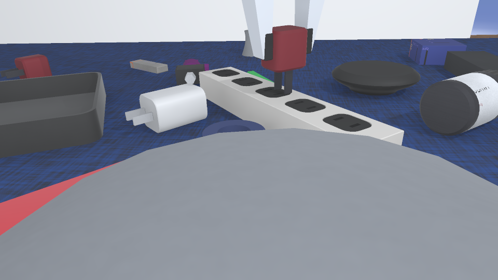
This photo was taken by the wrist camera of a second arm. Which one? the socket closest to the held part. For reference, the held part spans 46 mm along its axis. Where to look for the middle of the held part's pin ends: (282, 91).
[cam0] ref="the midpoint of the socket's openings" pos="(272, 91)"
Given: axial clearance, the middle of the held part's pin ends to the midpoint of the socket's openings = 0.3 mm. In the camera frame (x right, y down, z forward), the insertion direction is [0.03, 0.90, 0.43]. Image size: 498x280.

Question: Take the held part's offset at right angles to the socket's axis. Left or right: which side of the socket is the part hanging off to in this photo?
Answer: right

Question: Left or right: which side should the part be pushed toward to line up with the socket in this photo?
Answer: left

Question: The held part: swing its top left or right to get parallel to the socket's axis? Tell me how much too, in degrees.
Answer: 0.2° left

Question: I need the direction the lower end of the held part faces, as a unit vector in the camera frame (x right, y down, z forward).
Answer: [0.03, 0.89, 0.45]

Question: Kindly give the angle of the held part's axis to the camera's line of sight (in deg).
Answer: 71.7

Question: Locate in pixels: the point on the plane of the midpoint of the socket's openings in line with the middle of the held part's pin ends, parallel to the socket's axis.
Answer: (282, 91)

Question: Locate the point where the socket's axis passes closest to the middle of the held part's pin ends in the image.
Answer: (272, 91)
